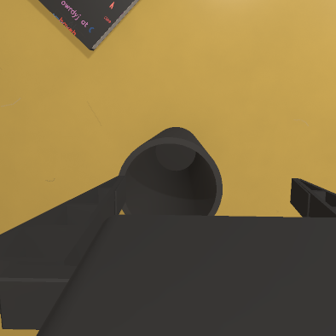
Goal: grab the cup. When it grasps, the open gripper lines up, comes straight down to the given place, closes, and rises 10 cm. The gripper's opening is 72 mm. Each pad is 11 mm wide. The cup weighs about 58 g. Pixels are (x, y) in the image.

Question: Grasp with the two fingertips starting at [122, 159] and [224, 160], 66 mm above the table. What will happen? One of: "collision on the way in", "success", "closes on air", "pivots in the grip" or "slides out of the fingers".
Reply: success
